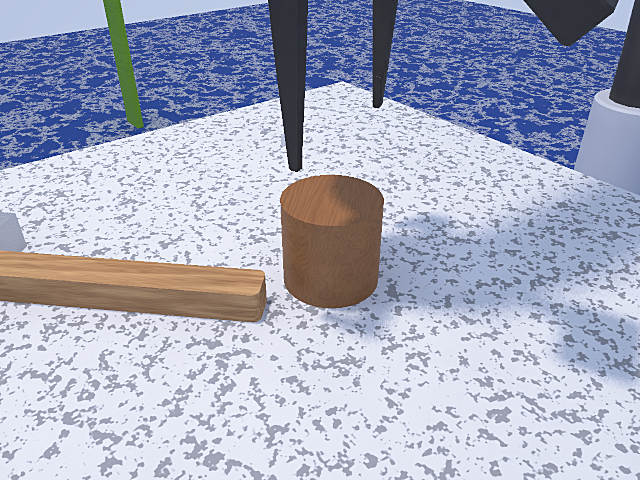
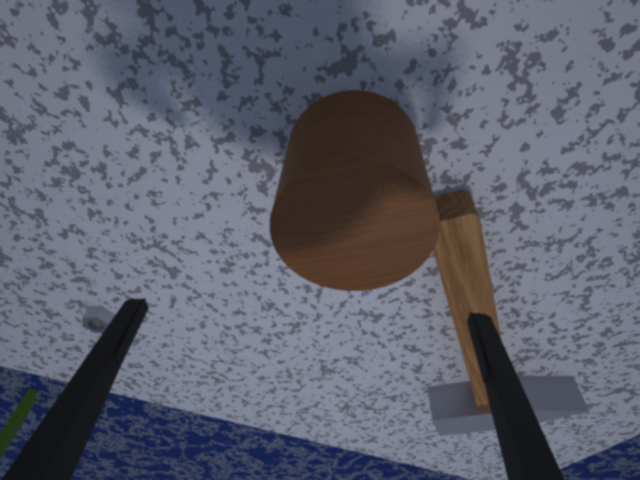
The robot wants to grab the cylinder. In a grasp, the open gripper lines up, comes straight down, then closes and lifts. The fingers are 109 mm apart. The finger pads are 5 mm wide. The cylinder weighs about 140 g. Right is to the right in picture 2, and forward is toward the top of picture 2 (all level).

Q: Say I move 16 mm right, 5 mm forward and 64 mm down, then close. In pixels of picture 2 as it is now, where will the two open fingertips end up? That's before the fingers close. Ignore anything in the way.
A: [232, 189] and [475, 197]

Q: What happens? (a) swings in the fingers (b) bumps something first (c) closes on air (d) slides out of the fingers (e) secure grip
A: e
